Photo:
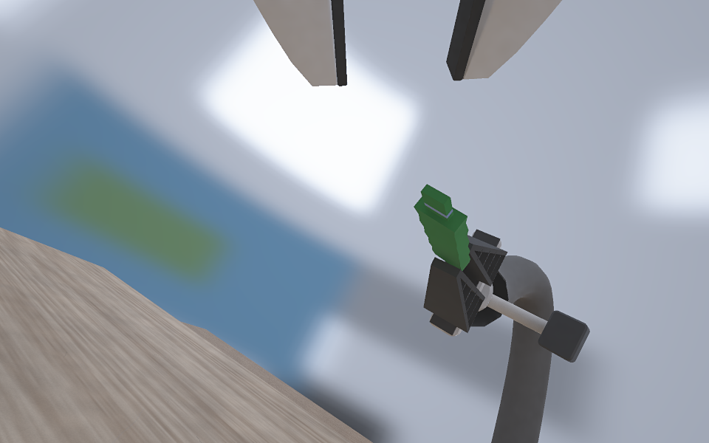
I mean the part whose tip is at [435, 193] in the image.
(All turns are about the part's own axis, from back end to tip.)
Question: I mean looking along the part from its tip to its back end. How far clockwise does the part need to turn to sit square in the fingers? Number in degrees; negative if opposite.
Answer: -10

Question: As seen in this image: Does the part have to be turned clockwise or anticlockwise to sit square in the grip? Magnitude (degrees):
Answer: Anticlockwise, 10 deg

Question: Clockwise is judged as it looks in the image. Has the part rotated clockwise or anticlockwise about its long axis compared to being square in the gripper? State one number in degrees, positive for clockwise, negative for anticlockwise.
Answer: +10

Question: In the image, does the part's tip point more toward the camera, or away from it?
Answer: Toward
